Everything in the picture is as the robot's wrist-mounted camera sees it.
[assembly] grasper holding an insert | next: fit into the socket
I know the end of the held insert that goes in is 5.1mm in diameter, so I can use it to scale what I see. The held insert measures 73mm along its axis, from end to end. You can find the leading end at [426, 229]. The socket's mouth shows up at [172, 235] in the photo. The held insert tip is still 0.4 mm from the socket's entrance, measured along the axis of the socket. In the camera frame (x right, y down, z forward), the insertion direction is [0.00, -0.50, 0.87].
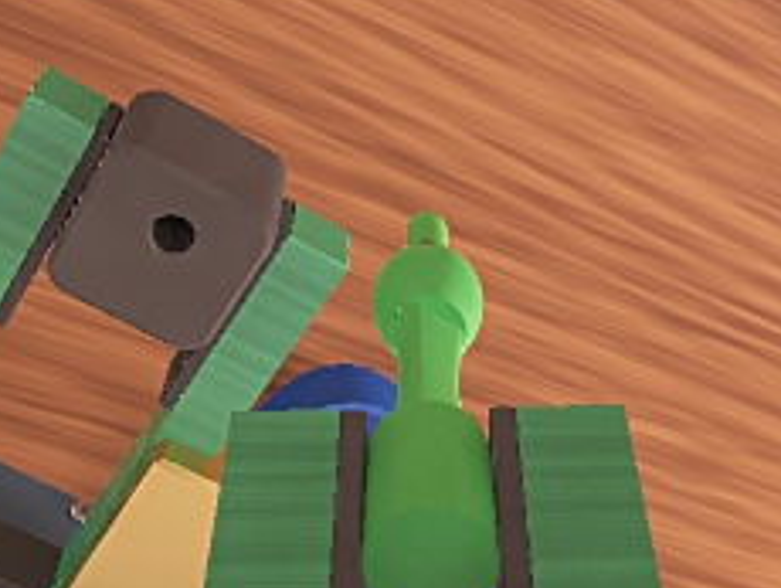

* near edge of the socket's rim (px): [174, 216]
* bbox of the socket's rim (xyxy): [150, 215, 194, 254]
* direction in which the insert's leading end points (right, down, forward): [0.01, -0.40, 0.91]
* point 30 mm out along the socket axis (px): [130, 361]
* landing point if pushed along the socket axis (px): [426, 227]
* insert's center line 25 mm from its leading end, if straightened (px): [428, 330]

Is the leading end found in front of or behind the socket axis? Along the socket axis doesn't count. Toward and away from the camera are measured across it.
in front

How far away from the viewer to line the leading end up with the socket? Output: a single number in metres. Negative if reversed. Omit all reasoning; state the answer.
0.007

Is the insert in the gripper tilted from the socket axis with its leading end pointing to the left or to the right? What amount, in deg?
1.4° right

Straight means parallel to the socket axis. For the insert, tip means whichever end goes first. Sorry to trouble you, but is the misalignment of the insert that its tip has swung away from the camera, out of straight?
Yes

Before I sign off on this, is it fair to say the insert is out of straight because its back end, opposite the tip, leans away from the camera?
No
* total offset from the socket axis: 0.034 m
